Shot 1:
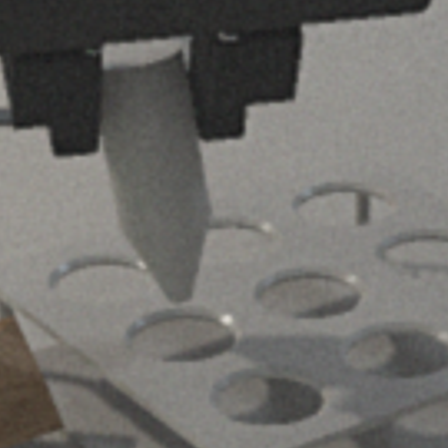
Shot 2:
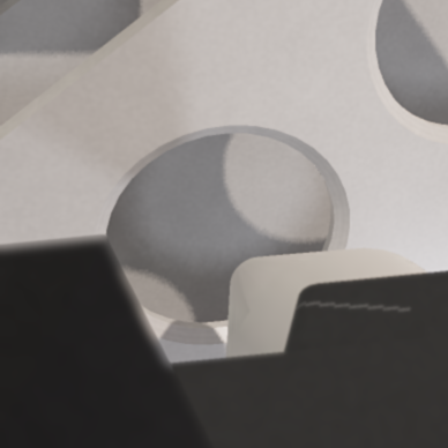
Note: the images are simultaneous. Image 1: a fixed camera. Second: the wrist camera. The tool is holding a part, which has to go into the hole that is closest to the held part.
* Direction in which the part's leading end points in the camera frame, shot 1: [0.16, 0.88, 0.45]
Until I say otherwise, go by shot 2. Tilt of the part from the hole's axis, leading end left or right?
Left
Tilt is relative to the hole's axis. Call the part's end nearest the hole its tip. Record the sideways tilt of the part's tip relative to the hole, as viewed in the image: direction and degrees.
Left, 8.9°
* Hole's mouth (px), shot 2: [230, 240]
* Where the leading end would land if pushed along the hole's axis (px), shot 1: [182, 334]
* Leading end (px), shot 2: [255, 281]
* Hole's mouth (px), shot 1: [183, 334]
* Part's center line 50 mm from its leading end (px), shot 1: [147, 126]
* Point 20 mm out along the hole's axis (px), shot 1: [180, 270]
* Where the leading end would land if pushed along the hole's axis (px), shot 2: [230, 238]
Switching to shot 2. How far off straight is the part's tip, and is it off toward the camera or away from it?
5.4°, away from the camera
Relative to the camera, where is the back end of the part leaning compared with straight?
Toward the camera
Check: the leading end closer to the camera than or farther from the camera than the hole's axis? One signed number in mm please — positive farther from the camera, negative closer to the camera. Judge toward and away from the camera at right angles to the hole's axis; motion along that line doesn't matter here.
-0.3
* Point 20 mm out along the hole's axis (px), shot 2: [278, 322]
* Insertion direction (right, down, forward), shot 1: [0.02, 0.83, 0.56]
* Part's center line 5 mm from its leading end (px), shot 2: [272, 296]
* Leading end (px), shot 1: [180, 299]
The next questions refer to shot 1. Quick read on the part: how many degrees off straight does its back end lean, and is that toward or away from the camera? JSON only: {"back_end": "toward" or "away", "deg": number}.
{"back_end": "away", "deg": 7.0}
